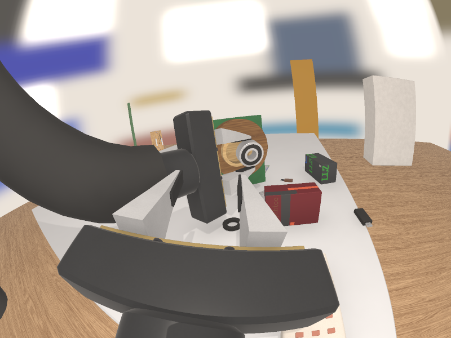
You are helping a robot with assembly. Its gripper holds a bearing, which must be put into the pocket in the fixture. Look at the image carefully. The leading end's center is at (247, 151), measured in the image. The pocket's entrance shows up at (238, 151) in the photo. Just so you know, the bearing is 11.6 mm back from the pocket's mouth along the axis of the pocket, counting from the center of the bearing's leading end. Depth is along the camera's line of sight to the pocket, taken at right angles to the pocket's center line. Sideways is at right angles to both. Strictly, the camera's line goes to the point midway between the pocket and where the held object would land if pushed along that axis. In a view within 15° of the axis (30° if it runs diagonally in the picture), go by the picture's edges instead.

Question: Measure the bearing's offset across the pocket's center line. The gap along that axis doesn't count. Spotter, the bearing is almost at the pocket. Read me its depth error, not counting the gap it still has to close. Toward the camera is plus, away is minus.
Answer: -10.0 mm

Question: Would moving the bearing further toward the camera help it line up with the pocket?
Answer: Yes

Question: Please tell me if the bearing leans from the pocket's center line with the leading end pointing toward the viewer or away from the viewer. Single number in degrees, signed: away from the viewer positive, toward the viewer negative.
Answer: -6

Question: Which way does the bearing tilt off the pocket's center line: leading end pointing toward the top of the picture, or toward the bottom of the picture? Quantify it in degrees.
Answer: up, 9°

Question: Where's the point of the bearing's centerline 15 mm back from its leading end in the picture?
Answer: (251, 154)

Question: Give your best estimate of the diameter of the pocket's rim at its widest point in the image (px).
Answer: 25 px

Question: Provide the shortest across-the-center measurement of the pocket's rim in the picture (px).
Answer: 23 px

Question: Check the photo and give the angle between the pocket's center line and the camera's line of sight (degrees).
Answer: 21°

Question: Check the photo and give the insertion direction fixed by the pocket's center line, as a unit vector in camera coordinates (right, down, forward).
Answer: [-0.26, -0.26, 0.93]

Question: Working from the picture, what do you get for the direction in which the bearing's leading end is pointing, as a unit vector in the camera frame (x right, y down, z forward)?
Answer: [-0.27, -0.43, 0.86]

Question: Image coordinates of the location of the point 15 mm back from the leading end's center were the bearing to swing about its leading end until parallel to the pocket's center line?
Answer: (251, 153)

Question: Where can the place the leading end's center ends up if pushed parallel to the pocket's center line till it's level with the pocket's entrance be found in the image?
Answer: (245, 150)
